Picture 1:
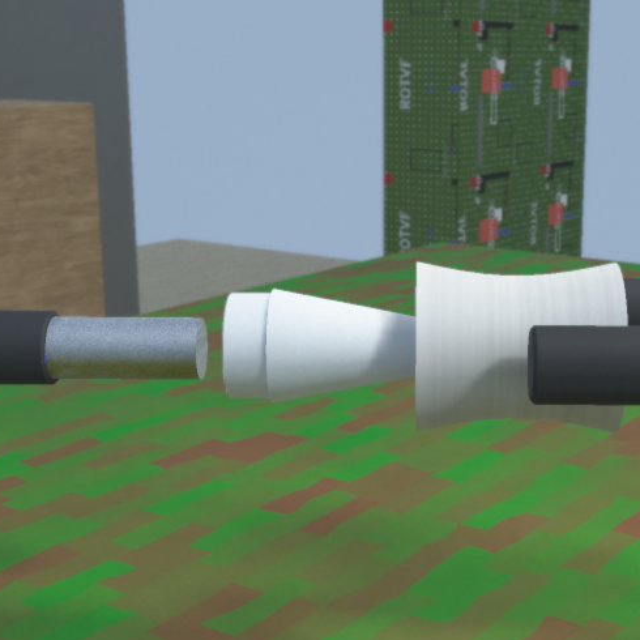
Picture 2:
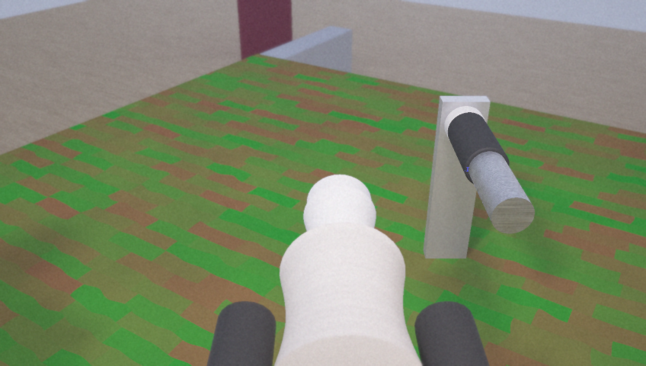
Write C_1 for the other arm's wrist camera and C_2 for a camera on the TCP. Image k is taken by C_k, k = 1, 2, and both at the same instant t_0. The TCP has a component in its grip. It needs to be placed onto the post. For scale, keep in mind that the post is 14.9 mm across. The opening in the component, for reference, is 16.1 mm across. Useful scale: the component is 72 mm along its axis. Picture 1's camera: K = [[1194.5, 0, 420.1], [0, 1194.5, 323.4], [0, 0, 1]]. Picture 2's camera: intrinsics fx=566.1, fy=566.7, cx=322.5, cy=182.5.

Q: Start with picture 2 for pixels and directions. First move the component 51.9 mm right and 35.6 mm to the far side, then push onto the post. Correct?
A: Yes. It's already straight, so go ahead.
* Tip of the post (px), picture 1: (201, 348)
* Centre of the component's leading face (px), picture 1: (230, 345)
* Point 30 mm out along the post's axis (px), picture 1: (326, 349)
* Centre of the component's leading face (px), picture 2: (339, 202)
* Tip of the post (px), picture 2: (512, 215)
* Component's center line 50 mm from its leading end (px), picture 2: (344, 316)
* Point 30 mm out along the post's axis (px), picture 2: (542, 270)
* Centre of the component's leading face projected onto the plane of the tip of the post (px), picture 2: (337, 175)
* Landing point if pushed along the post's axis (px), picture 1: (138, 345)
